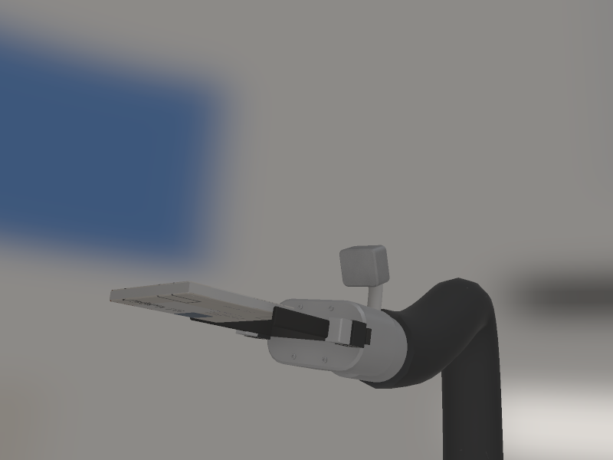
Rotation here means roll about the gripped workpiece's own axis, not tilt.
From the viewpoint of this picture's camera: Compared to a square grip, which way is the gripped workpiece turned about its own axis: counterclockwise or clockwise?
Counterclockwise
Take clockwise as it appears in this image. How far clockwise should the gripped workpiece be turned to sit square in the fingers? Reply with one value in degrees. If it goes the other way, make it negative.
5
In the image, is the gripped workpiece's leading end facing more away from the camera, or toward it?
Toward
